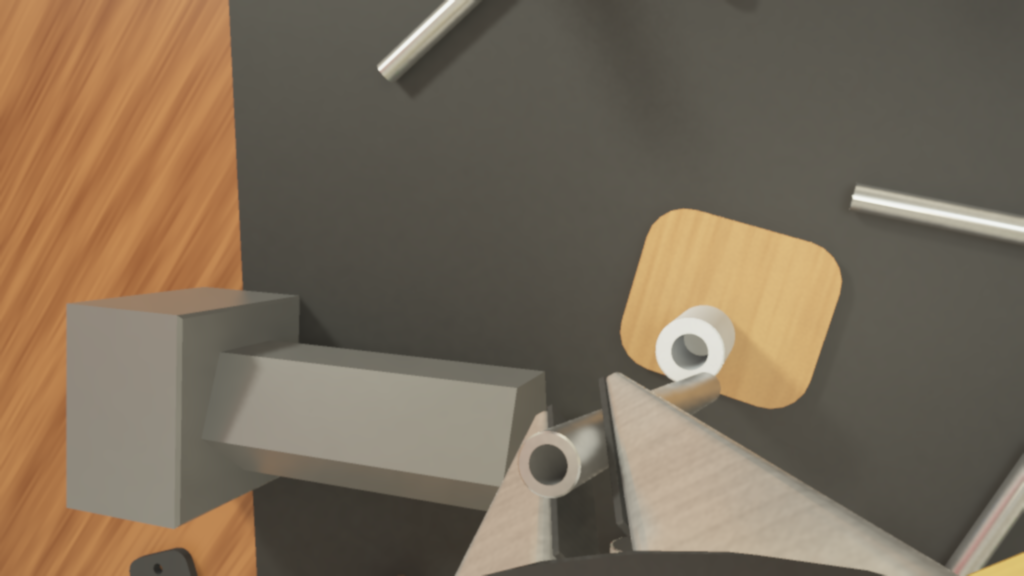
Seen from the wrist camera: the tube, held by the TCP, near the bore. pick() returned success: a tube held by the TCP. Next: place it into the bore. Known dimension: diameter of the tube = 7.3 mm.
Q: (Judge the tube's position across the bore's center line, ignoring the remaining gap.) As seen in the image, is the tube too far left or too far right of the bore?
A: Too far right

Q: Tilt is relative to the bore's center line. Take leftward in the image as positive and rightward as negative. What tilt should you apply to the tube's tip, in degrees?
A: 2°

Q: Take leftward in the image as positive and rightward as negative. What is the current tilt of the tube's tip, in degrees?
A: -2°

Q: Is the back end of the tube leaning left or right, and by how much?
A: Left, 2°

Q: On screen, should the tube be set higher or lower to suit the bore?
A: higher

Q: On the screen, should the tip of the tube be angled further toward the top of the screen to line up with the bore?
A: Yes
